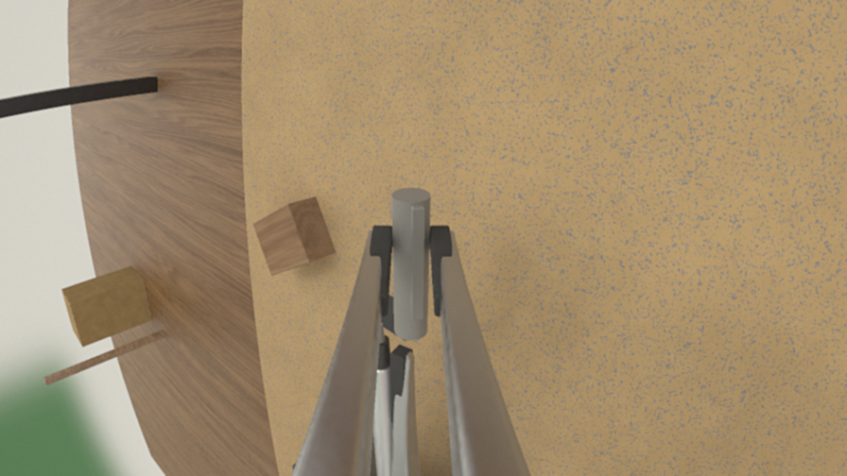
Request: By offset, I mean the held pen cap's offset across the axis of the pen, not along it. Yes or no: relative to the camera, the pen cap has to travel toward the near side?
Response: No
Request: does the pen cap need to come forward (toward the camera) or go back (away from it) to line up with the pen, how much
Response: back, 5.8 mm
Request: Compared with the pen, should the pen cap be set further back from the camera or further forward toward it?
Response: Further back
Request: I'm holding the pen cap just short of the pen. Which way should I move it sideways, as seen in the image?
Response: Left.
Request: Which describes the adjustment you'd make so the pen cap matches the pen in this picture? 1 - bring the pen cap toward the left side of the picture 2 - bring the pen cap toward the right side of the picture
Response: 1
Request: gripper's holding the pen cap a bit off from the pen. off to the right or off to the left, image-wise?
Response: to the right
